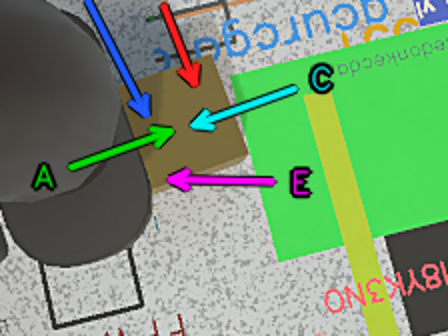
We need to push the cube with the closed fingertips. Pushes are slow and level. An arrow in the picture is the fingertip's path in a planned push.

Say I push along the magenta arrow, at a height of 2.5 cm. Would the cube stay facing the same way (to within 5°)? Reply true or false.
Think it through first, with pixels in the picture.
The push goes from [272, 181] to [171, 179].
In the picture, it goes mostly left.
The center of mass is at [179, 127].
The push's line passes below the center of mass.
Pushing left, below the center of mass, turns it clockwise.
Answer: false
